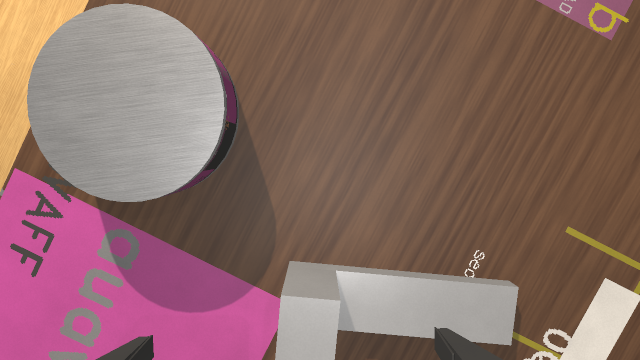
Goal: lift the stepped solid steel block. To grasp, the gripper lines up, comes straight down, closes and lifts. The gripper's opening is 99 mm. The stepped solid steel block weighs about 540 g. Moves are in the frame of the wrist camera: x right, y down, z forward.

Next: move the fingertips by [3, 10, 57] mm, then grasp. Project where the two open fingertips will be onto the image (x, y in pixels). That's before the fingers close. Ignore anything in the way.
[206, 319] and [409, 314]

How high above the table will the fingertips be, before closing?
18 mm

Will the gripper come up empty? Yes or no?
No

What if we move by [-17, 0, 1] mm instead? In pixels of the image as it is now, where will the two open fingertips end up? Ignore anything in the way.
[107, 344] and [386, 337]

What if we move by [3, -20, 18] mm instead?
[178, 276] and [428, 269]

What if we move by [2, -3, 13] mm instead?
[170, 324] and [429, 317]

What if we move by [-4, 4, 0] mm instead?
[143, 356] and [424, 348]

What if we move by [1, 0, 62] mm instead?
[204, 297] and [403, 291]
